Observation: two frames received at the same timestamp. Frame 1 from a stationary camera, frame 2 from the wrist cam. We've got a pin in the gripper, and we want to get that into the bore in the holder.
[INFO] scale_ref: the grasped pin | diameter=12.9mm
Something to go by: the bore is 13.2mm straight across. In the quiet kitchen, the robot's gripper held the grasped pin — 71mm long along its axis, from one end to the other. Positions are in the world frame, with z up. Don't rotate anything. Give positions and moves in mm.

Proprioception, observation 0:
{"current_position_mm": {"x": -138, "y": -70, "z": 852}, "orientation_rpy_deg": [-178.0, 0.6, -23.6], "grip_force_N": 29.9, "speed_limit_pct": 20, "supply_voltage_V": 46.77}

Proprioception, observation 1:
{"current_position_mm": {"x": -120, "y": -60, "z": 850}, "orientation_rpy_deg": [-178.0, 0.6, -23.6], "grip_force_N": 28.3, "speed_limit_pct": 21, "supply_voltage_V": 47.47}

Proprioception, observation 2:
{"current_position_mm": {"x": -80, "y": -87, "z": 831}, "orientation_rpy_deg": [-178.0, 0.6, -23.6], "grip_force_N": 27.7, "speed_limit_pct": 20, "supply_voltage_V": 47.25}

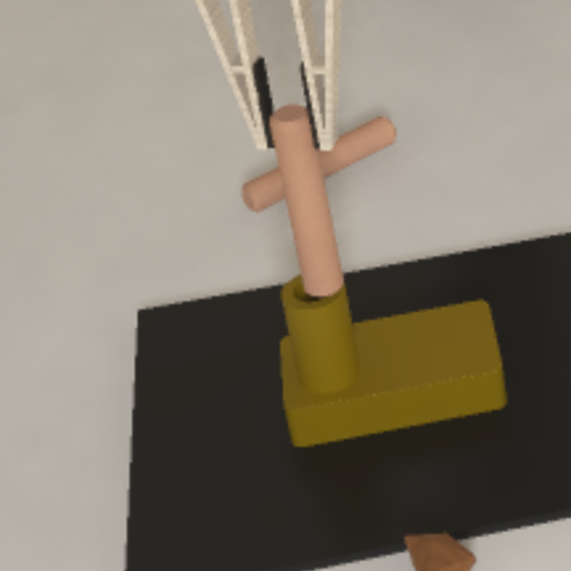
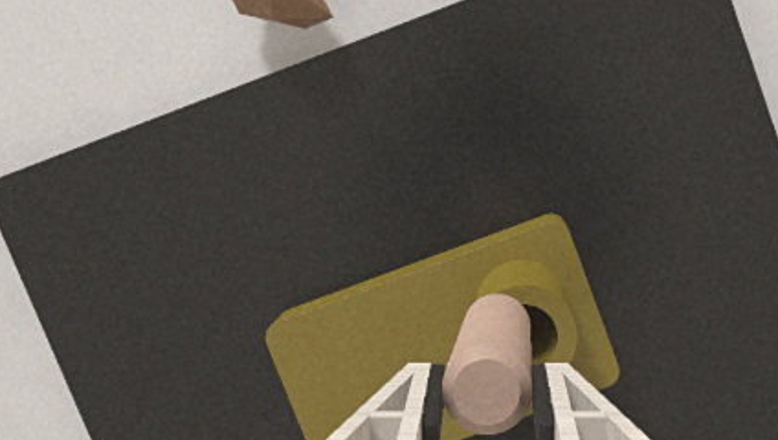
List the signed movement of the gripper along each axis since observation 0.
{"x": 58, "y": -17, "z": -21}
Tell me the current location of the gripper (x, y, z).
{"x": -80, "y": -87, "z": 831}
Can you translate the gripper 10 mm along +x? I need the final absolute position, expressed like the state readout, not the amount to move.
{"x": -70, "y": -87, "z": 831}
